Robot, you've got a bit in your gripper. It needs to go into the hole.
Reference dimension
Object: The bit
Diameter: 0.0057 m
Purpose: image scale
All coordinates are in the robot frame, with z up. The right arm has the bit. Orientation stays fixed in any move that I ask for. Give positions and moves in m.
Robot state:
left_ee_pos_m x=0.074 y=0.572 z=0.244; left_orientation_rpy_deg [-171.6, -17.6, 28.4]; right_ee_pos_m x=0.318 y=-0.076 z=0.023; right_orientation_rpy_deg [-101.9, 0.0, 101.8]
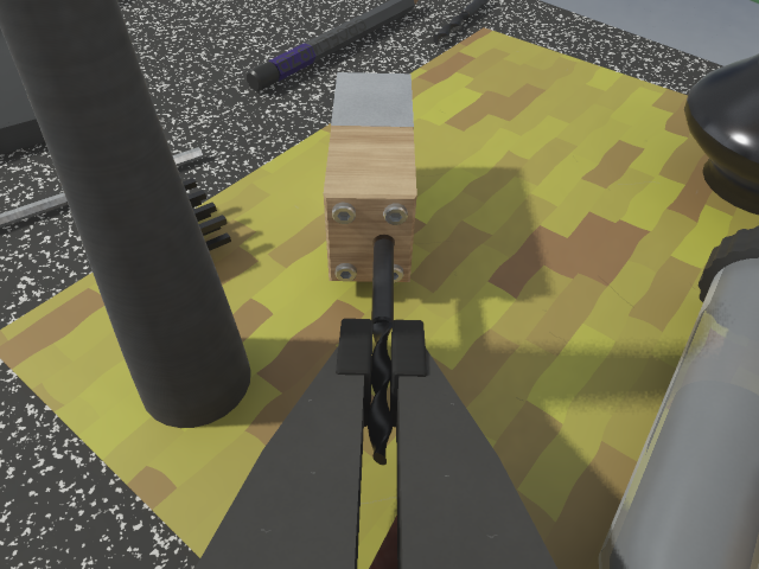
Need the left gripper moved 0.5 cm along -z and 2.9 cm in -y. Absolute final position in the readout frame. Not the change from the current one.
x=0.074 y=0.543 z=0.239

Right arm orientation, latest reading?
[-101.9, 0.0, 101.8]
